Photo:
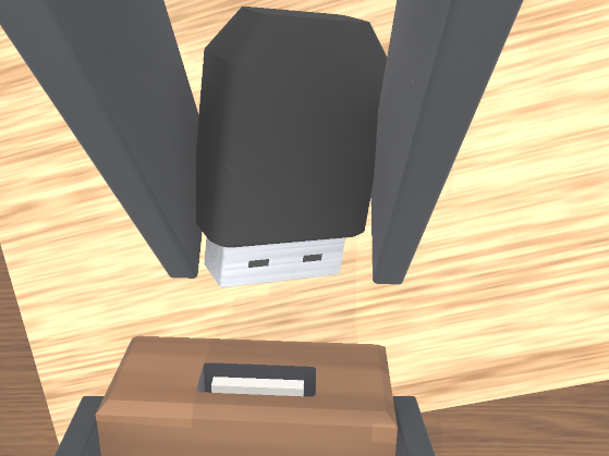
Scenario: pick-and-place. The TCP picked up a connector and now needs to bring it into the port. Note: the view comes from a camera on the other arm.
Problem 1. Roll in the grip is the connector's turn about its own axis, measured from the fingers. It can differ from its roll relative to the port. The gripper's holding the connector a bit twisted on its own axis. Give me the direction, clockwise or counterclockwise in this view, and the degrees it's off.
Counterclockwise, 29°
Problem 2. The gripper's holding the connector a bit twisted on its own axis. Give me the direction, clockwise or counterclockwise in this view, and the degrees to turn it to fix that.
Clockwise, 29°
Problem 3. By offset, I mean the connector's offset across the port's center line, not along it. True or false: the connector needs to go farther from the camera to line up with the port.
True
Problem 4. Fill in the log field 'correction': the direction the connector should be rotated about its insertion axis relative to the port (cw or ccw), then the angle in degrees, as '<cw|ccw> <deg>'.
cw 28
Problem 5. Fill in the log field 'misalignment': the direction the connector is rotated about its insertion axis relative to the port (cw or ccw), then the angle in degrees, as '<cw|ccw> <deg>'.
ccw 28
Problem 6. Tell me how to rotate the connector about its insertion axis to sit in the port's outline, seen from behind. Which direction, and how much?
Clockwise, 28 degrees
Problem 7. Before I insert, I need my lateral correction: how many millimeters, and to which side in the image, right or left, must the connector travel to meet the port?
2.7 mm, left
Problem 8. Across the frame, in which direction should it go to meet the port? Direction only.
left
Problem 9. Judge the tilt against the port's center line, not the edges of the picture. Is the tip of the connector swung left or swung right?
It's swung left.
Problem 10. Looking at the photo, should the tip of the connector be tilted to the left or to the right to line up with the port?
To the right.
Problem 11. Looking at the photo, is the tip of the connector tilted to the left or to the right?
To the left.
